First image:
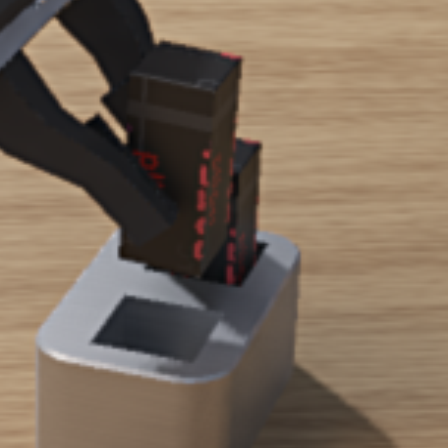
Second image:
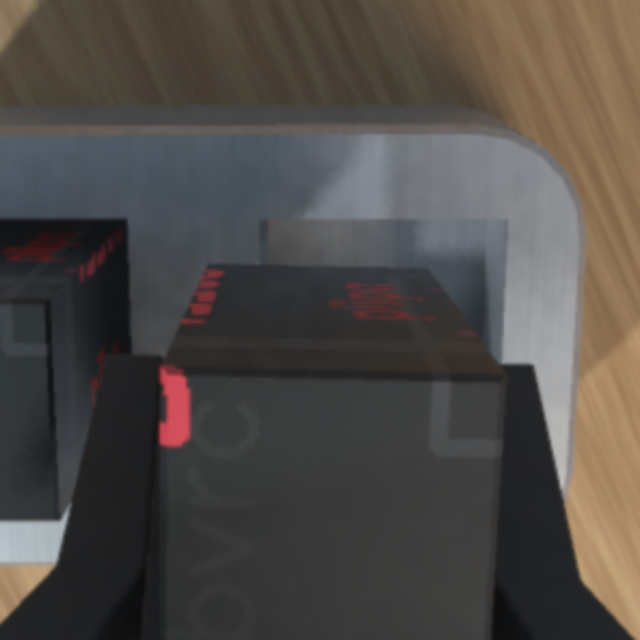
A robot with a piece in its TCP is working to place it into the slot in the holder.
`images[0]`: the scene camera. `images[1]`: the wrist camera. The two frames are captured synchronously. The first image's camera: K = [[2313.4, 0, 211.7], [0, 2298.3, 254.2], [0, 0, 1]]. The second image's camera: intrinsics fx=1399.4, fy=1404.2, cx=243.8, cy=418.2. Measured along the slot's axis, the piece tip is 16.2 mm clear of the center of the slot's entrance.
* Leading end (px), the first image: [172, 250]
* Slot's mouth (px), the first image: [157, 327]
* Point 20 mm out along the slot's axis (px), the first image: [160, 246]
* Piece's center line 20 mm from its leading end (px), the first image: [178, 168]
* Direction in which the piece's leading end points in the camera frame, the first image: [-0.07, 0.86, 0.50]
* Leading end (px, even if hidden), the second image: [314, 373]
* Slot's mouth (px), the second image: [381, 340]
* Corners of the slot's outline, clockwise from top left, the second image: [259, 218], [508, 219], [497, 457], [260, 454]
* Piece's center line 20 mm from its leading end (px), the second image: [319, 429]
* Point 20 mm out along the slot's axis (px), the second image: [389, 394]
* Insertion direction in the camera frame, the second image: [0.06, -0.28, 0.96]
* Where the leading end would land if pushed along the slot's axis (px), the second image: [315, 331]
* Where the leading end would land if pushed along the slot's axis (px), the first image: [170, 315]
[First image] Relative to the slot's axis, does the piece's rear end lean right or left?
Right
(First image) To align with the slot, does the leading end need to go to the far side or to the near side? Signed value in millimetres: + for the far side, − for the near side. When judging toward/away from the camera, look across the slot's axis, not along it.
-6
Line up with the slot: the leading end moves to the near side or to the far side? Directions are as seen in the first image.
Near side
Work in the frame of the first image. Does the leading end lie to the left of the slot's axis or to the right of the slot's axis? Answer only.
Right
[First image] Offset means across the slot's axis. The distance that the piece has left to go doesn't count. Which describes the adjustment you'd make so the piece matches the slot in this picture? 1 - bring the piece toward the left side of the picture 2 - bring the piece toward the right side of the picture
1
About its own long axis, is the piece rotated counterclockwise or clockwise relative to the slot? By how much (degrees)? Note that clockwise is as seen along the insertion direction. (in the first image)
1.3° clockwise
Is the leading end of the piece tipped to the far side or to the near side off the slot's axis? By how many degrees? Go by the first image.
2.1° to the far side
